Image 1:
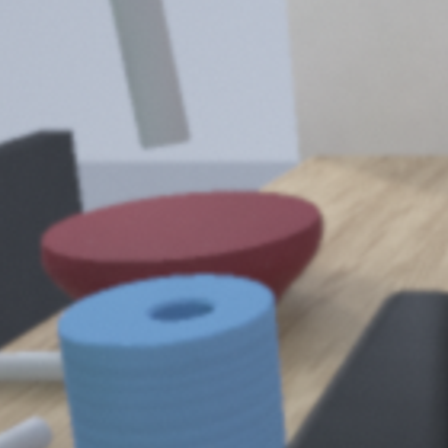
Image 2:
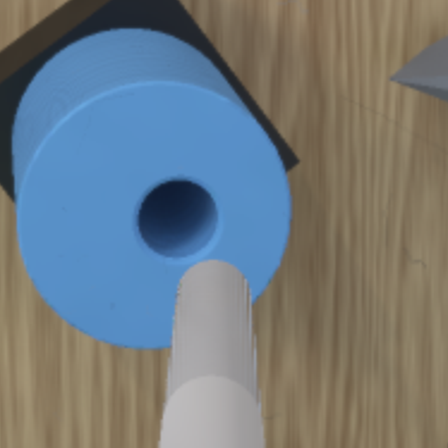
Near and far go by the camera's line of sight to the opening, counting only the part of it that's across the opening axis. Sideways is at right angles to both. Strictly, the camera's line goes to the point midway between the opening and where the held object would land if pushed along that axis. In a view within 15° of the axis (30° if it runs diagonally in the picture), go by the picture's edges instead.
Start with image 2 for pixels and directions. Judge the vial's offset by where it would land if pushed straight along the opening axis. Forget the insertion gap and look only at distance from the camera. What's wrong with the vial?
Too close to the camera.
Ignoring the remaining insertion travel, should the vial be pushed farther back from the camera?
Yes.
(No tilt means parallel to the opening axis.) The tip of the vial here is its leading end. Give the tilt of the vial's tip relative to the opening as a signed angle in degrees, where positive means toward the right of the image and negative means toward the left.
+6°
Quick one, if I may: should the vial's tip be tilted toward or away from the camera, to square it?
Toward
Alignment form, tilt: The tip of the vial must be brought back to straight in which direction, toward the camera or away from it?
The tip must be brought back 9° toward the camera.
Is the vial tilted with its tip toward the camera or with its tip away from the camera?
It's tilted 9° with its tip away from the camera.
